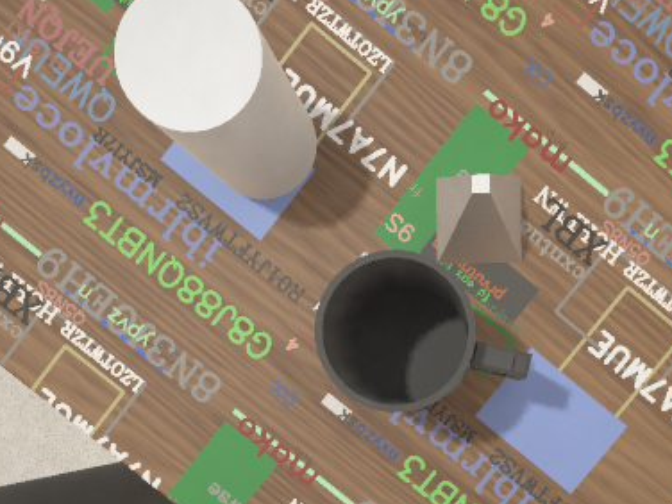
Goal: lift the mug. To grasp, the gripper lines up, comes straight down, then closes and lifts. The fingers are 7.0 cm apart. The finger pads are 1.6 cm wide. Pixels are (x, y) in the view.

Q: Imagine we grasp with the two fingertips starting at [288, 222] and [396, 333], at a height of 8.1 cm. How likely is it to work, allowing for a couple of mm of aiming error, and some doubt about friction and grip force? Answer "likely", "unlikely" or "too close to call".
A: likely
